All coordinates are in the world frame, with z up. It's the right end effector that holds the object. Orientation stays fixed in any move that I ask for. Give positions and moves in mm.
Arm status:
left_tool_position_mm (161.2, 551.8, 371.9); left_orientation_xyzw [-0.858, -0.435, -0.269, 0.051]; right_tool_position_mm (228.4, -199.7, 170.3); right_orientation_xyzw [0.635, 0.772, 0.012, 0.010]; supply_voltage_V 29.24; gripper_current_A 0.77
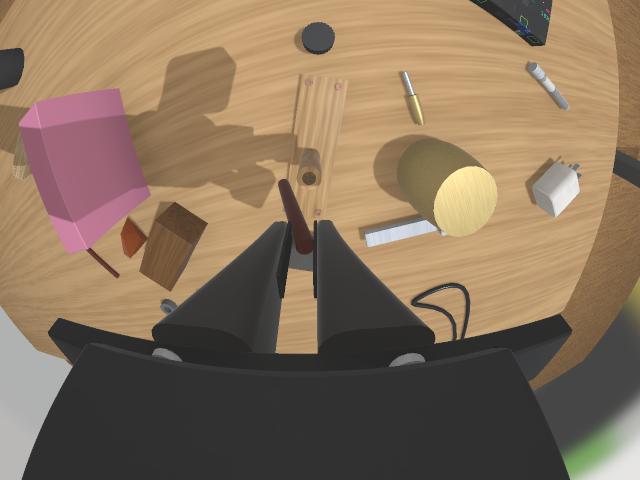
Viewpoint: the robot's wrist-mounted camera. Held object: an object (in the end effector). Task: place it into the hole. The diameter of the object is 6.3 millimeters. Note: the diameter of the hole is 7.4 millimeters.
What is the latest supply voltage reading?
29.24 V

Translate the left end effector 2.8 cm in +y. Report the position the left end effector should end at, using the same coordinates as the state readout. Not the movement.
(161.2, 579.8, 371.9)
